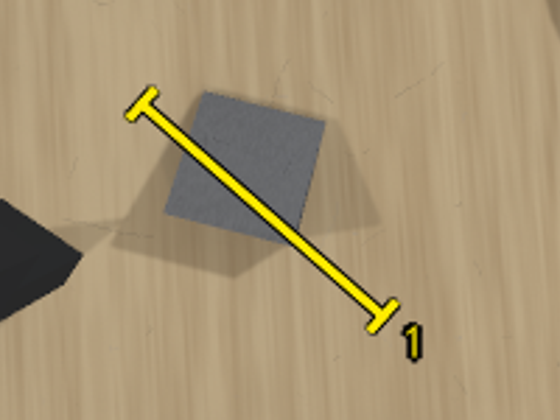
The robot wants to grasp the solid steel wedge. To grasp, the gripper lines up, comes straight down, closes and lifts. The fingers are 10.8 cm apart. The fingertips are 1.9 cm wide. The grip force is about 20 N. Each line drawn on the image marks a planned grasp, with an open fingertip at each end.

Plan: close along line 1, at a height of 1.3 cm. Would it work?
No.
